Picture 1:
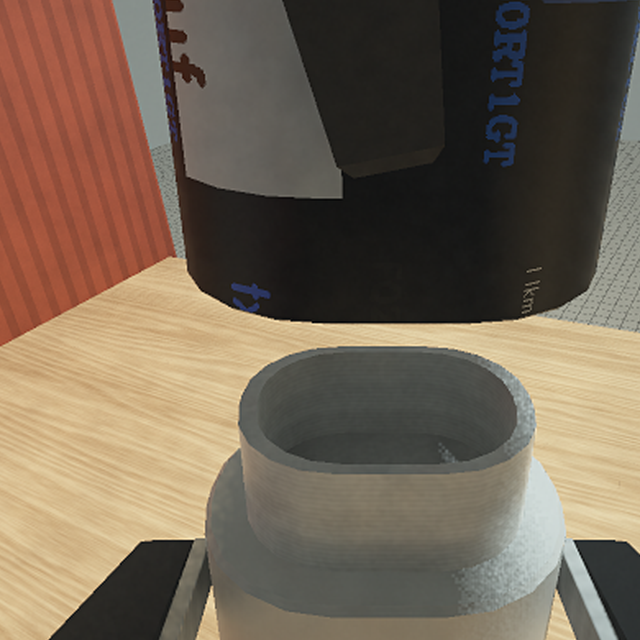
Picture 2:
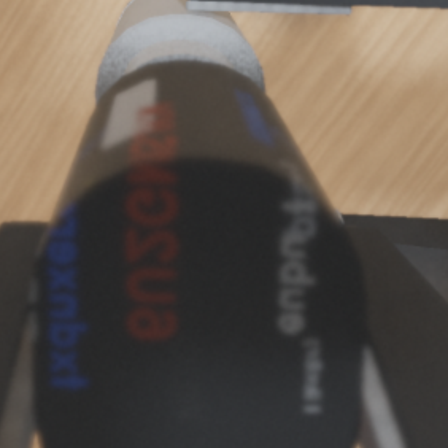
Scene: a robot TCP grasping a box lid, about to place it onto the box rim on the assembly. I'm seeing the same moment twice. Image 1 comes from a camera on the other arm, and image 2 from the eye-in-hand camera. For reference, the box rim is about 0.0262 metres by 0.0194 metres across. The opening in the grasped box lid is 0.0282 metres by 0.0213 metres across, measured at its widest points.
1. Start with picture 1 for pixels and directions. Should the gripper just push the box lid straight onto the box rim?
Yes. It's lined up and straight, so push it straight on.
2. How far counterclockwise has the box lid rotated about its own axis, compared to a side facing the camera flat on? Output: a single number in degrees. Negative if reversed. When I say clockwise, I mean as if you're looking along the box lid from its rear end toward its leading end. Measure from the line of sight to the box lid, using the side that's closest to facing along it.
3
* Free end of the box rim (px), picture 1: (385, 401)
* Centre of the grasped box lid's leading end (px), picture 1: (389, 253)
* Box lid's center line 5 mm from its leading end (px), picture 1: (390, 192)
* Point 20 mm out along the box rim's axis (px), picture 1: (390, 184)
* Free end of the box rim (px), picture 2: (181, 144)
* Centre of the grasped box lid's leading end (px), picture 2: (184, 185)
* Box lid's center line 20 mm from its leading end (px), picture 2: (190, 277)
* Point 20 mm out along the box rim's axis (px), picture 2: (185, 206)
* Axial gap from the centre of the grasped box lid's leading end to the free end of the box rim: 14.4 mm
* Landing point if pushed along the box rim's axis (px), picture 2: (181, 144)
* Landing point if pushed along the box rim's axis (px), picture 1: (385, 401)
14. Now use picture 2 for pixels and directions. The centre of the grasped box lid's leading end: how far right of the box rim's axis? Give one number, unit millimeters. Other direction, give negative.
0.0
